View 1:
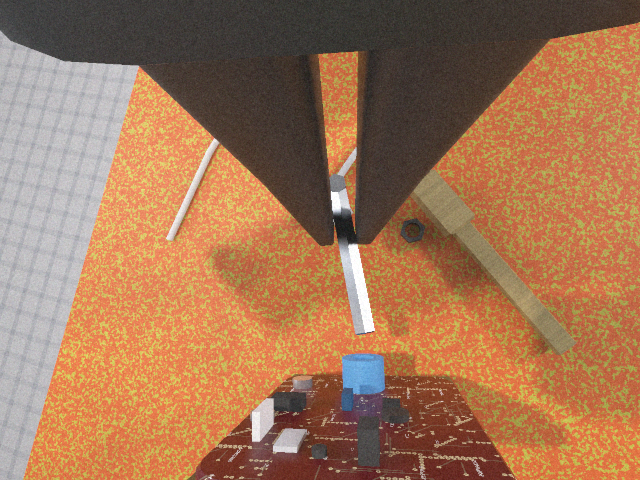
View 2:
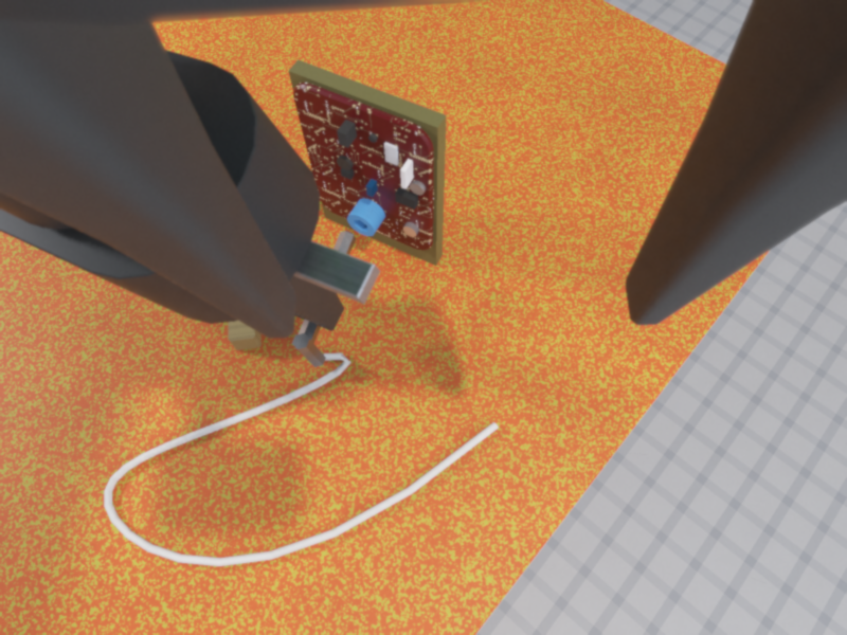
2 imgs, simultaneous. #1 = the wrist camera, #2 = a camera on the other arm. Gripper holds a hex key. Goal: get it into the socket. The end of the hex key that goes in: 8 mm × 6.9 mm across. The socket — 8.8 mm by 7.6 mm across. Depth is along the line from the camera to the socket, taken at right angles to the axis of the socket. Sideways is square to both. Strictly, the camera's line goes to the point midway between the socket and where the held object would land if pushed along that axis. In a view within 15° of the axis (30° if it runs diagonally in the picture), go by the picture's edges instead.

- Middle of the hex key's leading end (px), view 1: [365, 333]
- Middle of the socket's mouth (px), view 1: [362, 357]
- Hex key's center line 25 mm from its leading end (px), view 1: [351, 265]
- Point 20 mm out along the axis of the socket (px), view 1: [360, 301]
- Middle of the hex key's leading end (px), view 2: [348, 234]
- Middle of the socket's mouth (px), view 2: [360, 225]
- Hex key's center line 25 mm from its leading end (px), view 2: [329, 280]
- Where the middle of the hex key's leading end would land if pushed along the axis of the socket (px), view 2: [357, 221]
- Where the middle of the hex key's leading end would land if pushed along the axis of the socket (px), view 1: [366, 358]

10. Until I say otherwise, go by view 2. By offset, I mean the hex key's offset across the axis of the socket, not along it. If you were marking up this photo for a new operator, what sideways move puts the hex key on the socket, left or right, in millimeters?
Right, 2 mm

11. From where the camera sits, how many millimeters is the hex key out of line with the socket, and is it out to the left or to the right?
2 mm, to the left

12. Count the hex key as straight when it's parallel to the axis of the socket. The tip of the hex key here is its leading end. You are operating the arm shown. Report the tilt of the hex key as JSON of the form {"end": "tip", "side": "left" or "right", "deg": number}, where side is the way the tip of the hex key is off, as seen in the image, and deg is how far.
{"end": "tip", "side": "left", "deg": 11}

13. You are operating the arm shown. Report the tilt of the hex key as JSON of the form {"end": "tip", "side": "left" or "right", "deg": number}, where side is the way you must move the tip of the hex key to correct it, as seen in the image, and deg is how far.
{"end": "tip", "side": "right", "deg": 11}

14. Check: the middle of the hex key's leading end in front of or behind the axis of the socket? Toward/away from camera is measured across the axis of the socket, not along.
In front

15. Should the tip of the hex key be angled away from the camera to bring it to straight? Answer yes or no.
yes

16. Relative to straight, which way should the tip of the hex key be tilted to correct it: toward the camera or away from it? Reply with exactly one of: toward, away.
away

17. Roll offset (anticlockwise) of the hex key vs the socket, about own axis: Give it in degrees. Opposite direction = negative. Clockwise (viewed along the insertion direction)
6
